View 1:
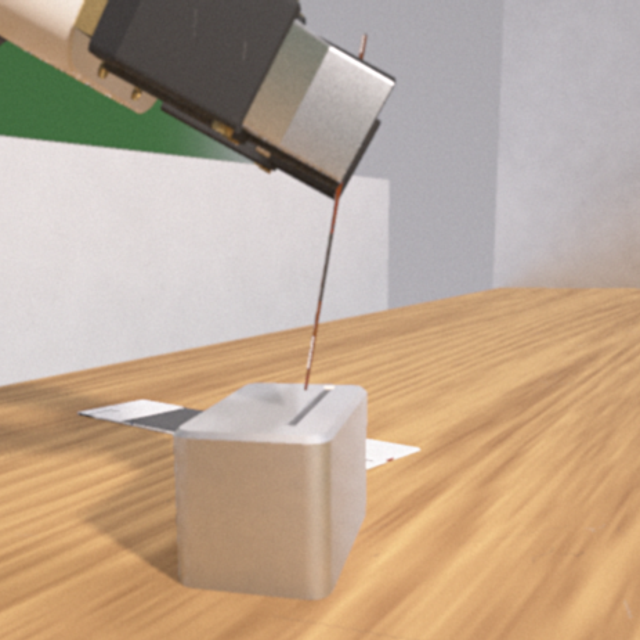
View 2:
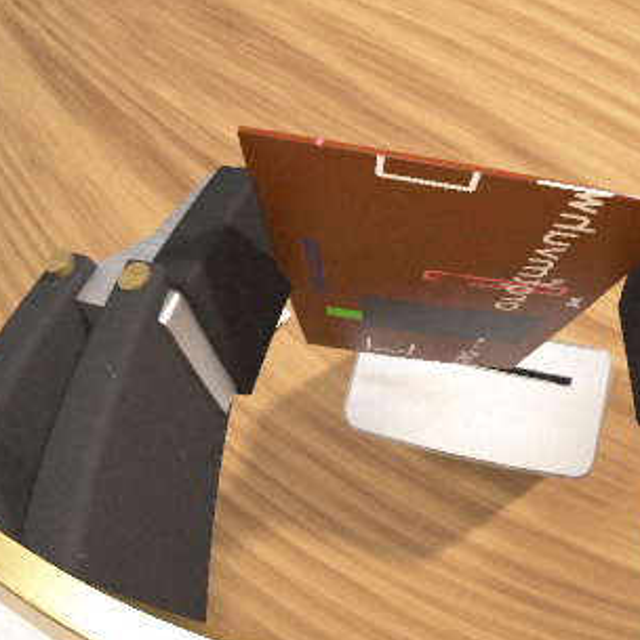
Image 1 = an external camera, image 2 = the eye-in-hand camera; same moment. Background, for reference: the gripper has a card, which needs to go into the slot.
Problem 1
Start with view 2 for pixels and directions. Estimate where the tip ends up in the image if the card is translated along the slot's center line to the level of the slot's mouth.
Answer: (416, 360)

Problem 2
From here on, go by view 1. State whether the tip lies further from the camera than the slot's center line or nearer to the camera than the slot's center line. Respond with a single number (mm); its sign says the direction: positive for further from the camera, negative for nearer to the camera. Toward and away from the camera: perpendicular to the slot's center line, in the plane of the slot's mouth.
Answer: +16.0

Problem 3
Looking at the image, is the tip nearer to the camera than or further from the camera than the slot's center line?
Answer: Further

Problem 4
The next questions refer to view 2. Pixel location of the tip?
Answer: (410, 357)

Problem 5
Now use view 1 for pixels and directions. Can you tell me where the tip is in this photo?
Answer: (310, 355)

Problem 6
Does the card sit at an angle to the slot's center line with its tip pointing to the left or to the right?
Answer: Left

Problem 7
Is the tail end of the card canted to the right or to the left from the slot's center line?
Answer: Right

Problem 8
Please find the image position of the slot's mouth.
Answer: (311, 403)

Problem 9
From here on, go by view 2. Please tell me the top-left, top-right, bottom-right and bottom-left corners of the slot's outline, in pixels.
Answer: (380, 335), (571, 378), (569, 385), (378, 342)

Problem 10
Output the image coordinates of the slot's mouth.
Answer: (473, 362)

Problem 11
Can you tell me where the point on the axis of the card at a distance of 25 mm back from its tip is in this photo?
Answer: (420, 331)

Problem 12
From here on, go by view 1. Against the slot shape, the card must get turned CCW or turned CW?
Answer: CW

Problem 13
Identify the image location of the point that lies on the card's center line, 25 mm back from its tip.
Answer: (324, 272)

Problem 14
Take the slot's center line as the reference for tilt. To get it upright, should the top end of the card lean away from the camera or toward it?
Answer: away

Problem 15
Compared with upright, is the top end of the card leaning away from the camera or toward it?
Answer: toward

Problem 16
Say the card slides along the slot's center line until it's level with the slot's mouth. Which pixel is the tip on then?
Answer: (310, 393)

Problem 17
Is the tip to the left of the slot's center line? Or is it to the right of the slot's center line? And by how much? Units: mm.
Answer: 0.2 mm left

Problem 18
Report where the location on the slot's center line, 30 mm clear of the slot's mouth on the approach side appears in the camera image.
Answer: (310, 294)

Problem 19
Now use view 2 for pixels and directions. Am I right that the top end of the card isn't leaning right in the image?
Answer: No

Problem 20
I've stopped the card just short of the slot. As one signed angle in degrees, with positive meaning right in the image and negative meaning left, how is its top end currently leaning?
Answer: 12.5°
